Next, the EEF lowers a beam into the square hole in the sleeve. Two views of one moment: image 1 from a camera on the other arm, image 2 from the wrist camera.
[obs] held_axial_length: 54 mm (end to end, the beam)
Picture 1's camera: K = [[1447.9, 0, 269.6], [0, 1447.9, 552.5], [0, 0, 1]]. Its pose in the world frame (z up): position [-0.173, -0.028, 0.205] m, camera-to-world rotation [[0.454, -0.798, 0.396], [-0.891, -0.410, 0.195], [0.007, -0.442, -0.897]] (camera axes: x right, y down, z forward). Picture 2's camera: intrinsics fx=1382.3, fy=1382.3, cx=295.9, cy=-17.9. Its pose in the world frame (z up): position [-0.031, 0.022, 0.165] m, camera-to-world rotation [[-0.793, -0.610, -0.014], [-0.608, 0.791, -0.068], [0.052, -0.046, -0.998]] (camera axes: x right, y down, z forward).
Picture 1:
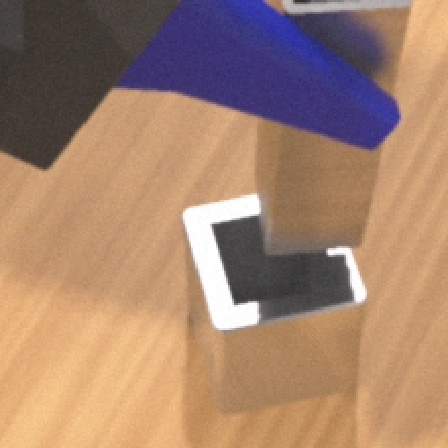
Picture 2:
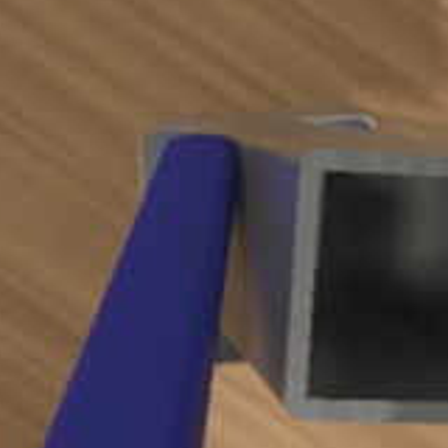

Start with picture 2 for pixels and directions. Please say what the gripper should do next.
Swing the beam's rear end 8 degrees left, pivoting on its tip. Roll it 8 degrees counterclockwise, as seen from its rear end. Shift the beam 1 mm right and 5 mm down in the image. Then push it straight in.
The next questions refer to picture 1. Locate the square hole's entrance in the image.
[273, 254]
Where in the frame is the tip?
[308, 207]
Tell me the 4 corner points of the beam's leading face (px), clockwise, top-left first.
[253, 167], [351, 160], [363, 248], [263, 255]
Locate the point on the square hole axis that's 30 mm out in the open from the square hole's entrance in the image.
[275, 116]
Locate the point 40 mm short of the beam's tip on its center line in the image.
[331, 34]
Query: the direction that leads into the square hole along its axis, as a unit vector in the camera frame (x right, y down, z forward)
[-0.01, 0.44, 0.90]
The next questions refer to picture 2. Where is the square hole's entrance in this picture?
[264, 242]
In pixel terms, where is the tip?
[258, 198]
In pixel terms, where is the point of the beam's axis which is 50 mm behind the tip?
[403, 277]
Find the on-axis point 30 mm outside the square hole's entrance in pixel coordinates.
[275, 295]
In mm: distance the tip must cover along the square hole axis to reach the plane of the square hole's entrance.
9 mm
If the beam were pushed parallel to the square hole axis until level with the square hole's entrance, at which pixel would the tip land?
[256, 188]
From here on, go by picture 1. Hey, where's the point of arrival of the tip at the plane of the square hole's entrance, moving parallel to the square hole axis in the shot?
[306, 244]
